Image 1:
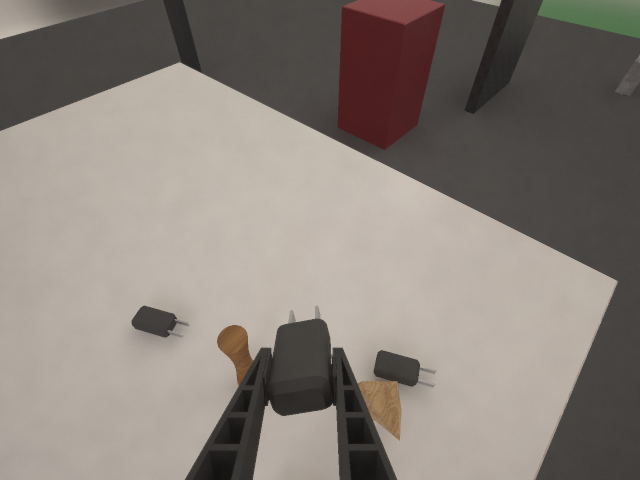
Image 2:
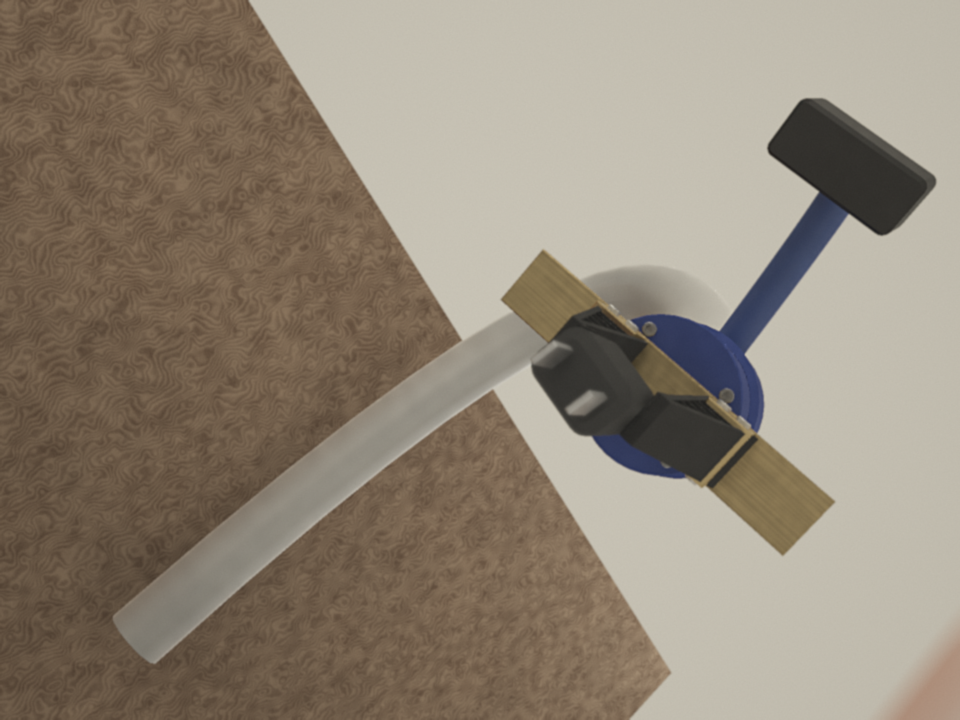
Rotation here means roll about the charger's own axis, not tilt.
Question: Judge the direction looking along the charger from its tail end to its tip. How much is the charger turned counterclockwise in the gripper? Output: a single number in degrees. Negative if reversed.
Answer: 12

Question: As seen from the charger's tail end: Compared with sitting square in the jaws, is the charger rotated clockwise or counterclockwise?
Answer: Counterclockwise

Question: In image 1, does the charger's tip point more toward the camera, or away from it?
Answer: Away

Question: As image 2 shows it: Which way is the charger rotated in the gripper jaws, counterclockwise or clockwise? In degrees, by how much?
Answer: Clockwise, 12°

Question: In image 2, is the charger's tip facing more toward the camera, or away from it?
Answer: Toward
